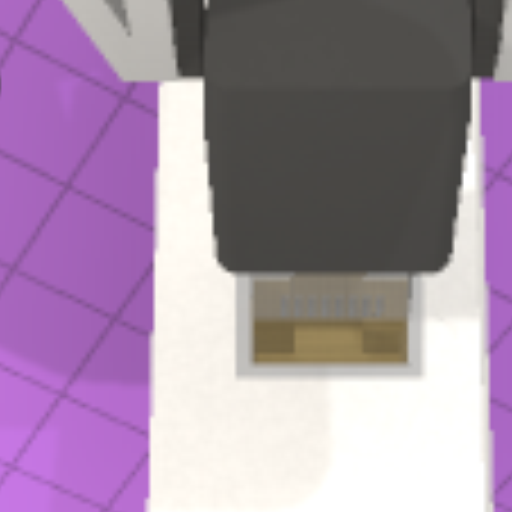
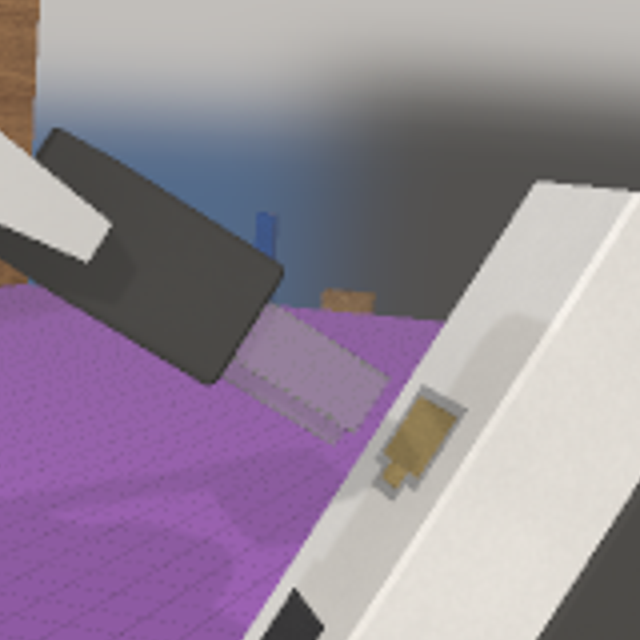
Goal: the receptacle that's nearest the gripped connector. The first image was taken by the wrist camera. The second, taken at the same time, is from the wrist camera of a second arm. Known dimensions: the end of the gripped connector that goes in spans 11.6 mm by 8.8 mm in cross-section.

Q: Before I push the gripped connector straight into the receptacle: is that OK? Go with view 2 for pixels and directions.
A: Yes. It's lined up and straight, so guide it straight in.
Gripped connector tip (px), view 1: (331, 279)
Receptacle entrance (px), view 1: (329, 321)
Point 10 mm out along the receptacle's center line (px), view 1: (330, 267)
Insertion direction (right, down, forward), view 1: [0.00, 0.35, 0.94]
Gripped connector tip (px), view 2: (358, 397)
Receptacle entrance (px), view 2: (419, 435)
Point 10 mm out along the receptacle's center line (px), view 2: (341, 386)
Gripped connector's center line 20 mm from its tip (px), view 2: (194, 293)
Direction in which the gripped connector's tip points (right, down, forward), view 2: [0.81, 0.48, 0.33]
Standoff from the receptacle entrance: 8 mm
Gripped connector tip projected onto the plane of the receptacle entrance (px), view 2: (419, 435)
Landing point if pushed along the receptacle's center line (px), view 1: (330, 321)
